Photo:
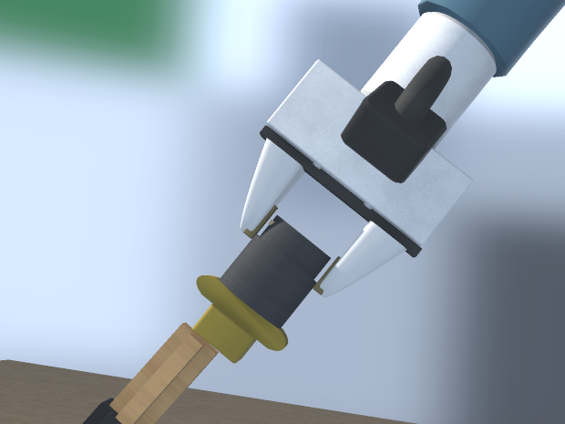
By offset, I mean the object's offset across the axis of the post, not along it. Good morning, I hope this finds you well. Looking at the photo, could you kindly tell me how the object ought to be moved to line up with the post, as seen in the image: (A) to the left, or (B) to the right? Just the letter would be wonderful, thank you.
A
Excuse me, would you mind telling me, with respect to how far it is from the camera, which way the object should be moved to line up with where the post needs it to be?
Farther from the camera
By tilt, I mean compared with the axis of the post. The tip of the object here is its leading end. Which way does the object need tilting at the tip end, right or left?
Left
